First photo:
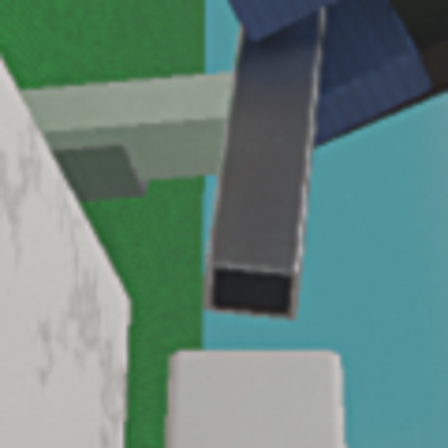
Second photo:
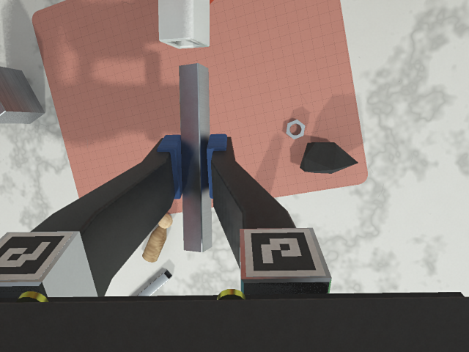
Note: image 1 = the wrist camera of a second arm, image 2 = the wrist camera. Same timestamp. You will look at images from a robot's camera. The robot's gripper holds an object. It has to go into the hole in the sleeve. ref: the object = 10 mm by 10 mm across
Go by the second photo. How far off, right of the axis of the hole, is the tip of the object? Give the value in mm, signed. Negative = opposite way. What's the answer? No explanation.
4

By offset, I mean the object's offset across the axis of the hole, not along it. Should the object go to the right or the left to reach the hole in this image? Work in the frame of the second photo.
The left

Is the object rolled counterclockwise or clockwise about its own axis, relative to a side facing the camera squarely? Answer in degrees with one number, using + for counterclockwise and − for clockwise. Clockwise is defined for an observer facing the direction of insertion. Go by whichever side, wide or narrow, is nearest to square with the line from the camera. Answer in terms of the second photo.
29.9

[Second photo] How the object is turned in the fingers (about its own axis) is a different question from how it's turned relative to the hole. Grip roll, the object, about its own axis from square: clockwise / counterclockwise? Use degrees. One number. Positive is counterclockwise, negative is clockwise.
22.6

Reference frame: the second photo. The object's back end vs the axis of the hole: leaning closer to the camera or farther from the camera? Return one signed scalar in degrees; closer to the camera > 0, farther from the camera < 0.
7.1

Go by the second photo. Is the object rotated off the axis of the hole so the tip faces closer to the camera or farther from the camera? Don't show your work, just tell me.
farther

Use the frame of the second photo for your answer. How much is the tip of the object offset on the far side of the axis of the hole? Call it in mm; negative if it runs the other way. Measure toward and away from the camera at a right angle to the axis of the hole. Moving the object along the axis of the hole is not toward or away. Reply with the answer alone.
-2

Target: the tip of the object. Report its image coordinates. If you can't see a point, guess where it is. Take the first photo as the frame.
x=251, y=291

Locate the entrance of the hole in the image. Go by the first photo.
x=255, y=395

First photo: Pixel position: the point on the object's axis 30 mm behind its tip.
x=276, y=75

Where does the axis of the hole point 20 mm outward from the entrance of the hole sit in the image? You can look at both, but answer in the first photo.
x=255, y=240

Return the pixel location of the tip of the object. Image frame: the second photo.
x=193, y=67

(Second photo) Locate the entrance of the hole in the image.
x=185, y=44

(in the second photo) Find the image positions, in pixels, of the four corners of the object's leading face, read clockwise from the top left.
x=178, y=65, x=198, y=62, x=209, y=68, x=189, y=71

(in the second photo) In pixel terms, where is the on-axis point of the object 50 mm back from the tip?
x=196, y=180

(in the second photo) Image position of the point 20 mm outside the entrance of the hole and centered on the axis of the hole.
x=185, y=90

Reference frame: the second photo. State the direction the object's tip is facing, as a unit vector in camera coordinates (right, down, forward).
[-0.02, -1.00, -0.06]

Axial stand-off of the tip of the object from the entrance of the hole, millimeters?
10 mm

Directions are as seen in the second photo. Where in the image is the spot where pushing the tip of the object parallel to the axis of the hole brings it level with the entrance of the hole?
x=193, y=43

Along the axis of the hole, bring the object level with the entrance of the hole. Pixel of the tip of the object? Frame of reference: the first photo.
x=251, y=372

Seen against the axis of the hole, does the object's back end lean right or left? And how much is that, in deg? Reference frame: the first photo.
right, 5.7 degrees

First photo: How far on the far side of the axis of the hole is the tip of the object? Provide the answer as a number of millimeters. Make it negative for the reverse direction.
-4
